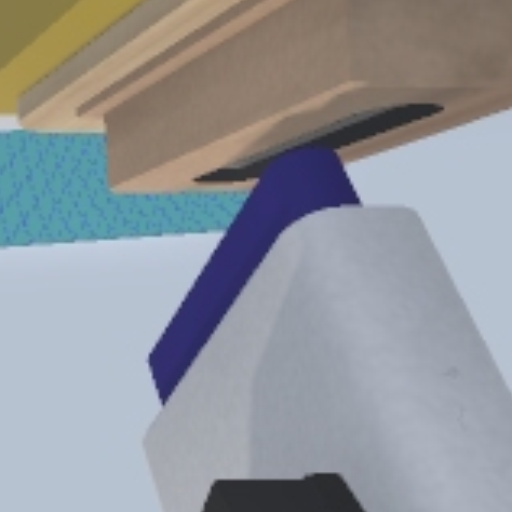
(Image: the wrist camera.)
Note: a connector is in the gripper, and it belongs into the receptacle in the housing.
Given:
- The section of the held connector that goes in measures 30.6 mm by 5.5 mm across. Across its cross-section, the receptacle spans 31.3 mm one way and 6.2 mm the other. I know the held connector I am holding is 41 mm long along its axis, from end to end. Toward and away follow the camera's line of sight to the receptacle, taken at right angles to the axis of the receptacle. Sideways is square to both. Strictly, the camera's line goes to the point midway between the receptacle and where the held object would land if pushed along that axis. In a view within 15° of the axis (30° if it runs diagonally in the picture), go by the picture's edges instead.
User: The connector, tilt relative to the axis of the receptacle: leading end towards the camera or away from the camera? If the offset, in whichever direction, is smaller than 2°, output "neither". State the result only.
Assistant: Away

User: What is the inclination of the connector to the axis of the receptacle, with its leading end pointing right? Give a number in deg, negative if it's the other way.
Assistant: -14

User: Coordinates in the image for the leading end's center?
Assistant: [232, 269]

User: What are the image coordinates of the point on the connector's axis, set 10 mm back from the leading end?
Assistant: [271, 370]

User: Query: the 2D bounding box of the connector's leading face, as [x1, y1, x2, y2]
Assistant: [139, 146, 349, 366]

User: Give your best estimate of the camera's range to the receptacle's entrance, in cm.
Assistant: 12.0 cm

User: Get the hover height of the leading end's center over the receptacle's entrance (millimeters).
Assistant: 10.1

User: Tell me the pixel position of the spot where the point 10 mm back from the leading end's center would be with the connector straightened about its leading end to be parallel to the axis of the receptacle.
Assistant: [240, 389]

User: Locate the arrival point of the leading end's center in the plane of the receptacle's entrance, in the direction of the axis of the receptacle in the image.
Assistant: [224, 150]
